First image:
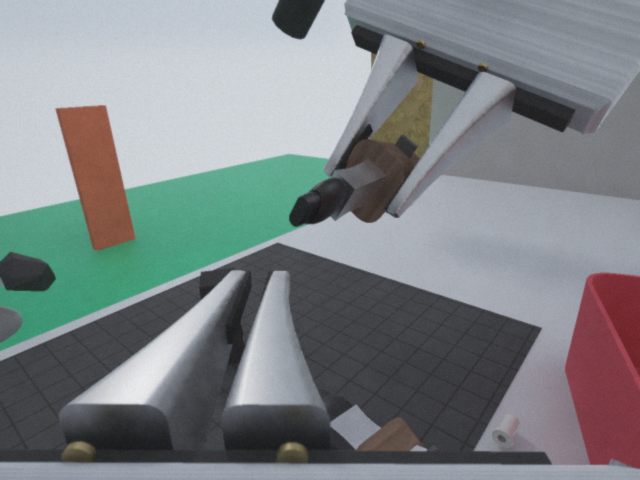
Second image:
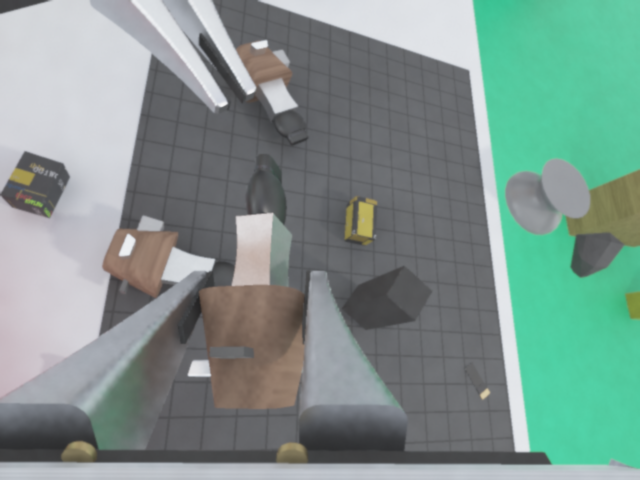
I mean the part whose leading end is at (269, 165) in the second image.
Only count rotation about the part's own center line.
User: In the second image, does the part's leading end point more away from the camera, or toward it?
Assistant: Away

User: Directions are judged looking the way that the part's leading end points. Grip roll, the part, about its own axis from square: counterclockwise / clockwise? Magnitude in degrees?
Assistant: Counterclockwise, 14 deg

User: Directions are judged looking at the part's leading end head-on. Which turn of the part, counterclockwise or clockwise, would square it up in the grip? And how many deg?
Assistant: Counterclockwise, 14 deg
